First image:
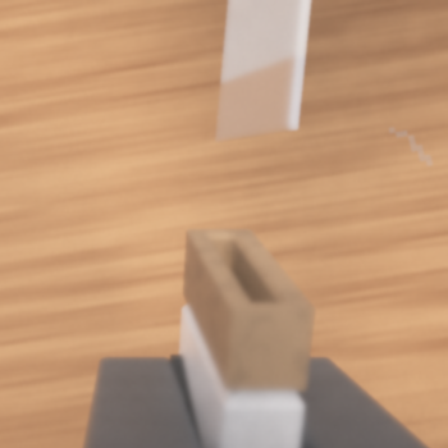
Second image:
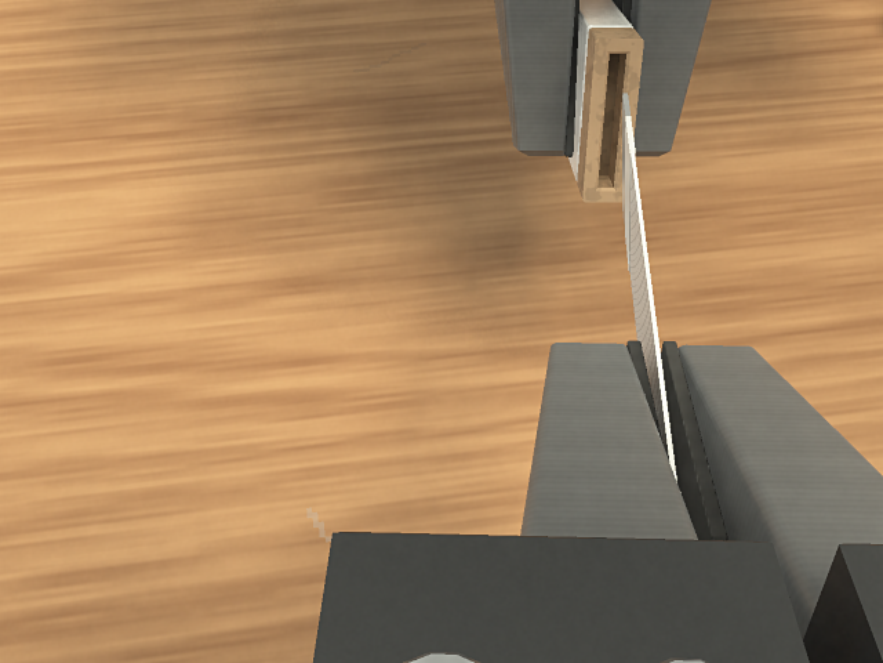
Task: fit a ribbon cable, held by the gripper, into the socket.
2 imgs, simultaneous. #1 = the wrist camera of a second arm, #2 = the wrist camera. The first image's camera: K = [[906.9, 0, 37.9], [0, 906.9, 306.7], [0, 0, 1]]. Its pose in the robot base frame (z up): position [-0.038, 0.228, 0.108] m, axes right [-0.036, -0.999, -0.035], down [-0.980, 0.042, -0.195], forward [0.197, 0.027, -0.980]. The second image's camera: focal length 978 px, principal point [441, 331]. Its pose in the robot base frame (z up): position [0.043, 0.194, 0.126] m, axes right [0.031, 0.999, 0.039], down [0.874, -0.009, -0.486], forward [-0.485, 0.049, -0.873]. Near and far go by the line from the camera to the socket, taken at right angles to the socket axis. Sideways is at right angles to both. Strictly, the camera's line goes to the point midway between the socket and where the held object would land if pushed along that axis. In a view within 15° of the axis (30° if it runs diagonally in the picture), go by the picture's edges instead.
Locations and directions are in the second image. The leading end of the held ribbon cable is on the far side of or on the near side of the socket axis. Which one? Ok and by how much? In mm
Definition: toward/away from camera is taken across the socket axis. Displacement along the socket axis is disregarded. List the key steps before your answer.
The second image: leading end at [624, 153], socket at [612, 124]
The first image: leading end at [251, 136], socket at [242, 264]
Let g be the gap along the axis, d the offset away from the second image's camera, and s the offset to the right in the second image
s ≈ -0.1 mm
In the second image it looks 3.0 mm out along the axis: 0.34 g + 0.94 d = 3.0
In the first image it looks 8.1 mm out along the axis: 0.95 g + 0.22 d - 0.2 s = 8.1
Solving: g = 8.5 mm, d = 0.1 mm
So: 0.1 mm to the far side
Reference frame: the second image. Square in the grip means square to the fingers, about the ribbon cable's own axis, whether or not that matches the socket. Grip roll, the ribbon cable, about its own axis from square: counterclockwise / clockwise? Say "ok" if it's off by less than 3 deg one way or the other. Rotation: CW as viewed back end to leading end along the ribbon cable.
counterclockwise
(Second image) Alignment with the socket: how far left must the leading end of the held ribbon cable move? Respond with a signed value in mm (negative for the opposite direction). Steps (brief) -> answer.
Leading end at [624, 153], socket at [612, 124]
Gap along the axis ≈ 8.4 mm
Pushed straight in, it lands at [611, 126]
Its miss has a component of 1.4 px left
Scale that way ≈ 10.02 px/mm
Offset = 1.4 / 10.02 = 0.1 mm
So: -0.1
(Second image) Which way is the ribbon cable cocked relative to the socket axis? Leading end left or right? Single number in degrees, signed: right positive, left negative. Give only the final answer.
10
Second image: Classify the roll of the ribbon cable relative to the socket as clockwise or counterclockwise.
counterclockwise
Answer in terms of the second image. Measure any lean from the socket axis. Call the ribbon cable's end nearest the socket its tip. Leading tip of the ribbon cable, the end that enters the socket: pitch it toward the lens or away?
Away
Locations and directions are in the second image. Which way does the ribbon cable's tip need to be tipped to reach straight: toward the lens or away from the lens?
Away from the lens, by 10°.
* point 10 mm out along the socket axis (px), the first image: [255, 110]
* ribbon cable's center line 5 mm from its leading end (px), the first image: [259, 54]
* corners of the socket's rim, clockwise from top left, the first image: [210, 234], [233, 234], [282, 301], [253, 301]
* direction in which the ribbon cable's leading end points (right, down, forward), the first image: [-0.07, 0.99, 0.12]
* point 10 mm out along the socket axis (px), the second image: [628, 156]
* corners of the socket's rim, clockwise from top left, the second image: [609, 54], [627, 54], [614, 188], [597, 188]
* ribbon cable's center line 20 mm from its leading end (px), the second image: [640, 289]
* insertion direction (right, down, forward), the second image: [0.00, -0.49, 0.87]
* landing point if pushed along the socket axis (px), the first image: [241, 263]
